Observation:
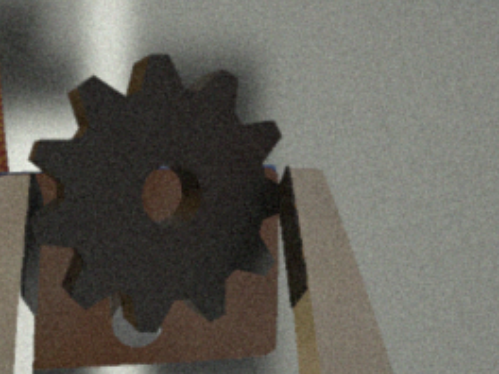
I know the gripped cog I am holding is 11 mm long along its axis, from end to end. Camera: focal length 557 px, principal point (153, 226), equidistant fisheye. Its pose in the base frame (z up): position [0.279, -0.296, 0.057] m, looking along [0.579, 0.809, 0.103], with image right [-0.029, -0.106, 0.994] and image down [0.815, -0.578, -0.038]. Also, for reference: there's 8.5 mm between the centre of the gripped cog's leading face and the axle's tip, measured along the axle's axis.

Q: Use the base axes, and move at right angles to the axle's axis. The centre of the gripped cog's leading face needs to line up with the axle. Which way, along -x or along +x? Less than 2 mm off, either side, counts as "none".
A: +x
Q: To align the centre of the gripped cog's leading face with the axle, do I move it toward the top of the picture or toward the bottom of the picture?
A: Down
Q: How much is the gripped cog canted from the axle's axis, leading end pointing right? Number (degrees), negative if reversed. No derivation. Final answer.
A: -13
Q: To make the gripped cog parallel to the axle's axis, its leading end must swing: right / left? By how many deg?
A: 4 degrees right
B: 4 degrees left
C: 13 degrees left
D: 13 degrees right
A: D
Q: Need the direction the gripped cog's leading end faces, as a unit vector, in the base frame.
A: [0.46, 0.86, -0.22]
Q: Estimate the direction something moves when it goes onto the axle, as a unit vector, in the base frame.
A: [0.47, 0.88, 0.00]
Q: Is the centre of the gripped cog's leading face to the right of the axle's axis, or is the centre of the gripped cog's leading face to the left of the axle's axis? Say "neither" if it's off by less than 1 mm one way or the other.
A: Right
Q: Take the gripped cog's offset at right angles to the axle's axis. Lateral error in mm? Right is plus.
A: 3.2 mm
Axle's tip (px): (137, 323)
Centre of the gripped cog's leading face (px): (154, 192)
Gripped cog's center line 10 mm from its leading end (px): (171, 195)
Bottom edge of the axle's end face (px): (137, 346)
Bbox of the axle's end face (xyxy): [112, 299, 162, 346]
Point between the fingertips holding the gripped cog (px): (160, 181)
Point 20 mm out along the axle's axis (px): (145, 352)
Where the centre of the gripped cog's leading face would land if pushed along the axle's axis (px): (150, 190)
